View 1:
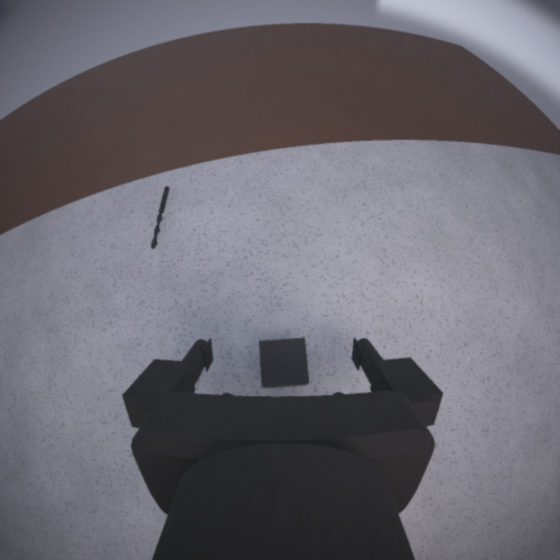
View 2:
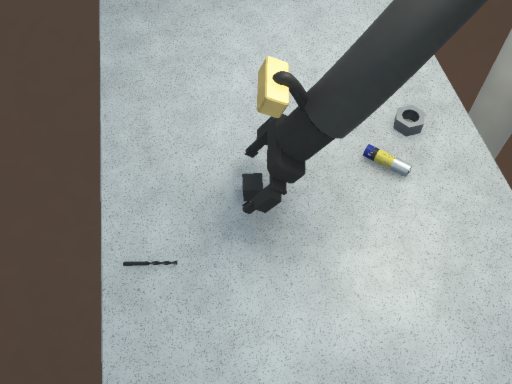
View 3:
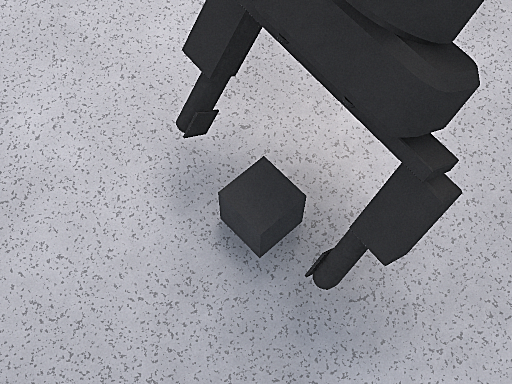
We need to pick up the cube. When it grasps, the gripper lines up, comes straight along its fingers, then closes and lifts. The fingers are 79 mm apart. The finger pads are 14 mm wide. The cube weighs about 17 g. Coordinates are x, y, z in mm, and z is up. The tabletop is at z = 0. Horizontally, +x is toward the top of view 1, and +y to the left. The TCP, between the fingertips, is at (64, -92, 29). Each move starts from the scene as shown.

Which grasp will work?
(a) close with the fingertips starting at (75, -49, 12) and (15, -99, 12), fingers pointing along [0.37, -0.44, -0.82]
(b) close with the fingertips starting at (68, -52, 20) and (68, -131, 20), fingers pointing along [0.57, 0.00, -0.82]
(b)

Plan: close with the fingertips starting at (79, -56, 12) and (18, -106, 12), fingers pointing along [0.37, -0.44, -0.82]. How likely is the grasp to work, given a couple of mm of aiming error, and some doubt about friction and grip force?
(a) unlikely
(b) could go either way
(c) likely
a

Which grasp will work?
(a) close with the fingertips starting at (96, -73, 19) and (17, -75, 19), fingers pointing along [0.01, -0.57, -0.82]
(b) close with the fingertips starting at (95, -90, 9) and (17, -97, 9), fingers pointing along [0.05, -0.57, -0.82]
(b)

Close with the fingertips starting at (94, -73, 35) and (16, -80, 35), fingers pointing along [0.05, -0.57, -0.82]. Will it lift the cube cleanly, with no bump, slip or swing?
No

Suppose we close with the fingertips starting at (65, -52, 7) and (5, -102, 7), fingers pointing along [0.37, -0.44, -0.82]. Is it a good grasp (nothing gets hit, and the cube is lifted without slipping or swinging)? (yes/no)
no

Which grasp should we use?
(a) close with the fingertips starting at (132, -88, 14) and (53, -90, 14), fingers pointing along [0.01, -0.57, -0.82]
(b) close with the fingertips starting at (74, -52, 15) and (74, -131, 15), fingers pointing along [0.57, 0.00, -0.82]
(b)

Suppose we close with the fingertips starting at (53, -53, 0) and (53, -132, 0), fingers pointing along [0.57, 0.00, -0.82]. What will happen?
A finger hits the table on the way in.

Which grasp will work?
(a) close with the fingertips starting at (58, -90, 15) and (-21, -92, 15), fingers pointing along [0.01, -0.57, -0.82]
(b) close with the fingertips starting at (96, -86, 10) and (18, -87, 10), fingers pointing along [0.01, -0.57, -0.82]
(b)

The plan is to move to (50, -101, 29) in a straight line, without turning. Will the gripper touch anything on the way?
No.

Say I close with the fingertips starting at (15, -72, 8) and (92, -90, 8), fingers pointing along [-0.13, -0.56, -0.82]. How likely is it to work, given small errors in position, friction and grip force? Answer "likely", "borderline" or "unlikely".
borderline
